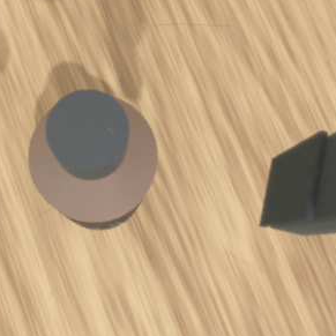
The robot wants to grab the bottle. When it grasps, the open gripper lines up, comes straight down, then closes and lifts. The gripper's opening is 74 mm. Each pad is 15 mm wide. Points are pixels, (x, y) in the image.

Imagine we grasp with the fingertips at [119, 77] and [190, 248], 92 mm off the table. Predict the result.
It slips out as the fingers close.
